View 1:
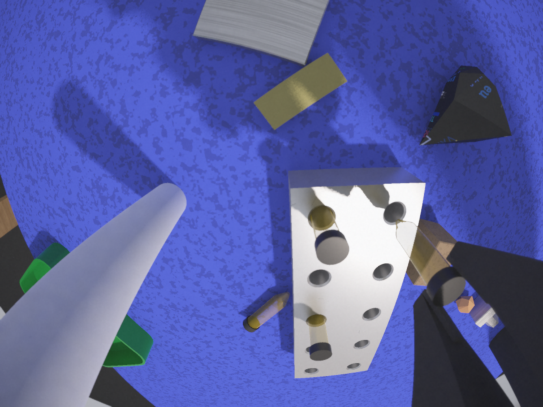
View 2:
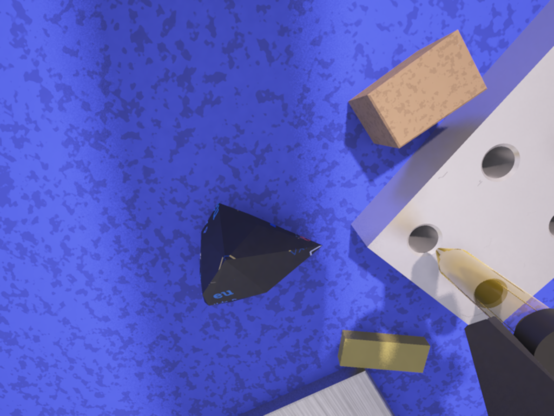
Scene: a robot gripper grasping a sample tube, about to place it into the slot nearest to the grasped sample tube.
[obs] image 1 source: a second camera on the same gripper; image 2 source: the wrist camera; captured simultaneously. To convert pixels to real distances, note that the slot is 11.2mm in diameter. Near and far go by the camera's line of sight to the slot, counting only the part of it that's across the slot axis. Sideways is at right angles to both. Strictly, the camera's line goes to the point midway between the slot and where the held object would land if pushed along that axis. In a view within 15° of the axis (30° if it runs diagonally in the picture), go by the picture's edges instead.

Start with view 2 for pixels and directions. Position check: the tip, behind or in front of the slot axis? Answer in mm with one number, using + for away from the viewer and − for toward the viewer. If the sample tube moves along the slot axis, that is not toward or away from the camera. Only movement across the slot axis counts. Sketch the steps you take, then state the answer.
View 2: tip at [439, 251], slot at [424, 240]
View 1: tip at [398, 221], slot at [394, 213]
Let g be the gap along the axis, d the offset away from view 2's camera, and s the offset downward in view 2
s ≈ -0.3 mm
In view 2 it looks 5.8 mm out along the axis: 0.55 g + 0.83 d = 5.8
In view 1 it looks 3.8 mm out along the axis: 0.61 g - 0.56 d - 0.56 s = 3.8
Solving: g = 7.7 mm, d = 1.9 mm
Answer: 1.9
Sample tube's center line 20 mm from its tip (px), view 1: [416, 245]
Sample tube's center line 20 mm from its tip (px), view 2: [476, 281]
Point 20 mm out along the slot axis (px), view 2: [455, 264]
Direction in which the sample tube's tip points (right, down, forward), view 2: [-0.01, -0.29, 0.96]
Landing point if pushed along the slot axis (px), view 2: [428, 242]
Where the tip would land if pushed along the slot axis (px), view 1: [391, 214]
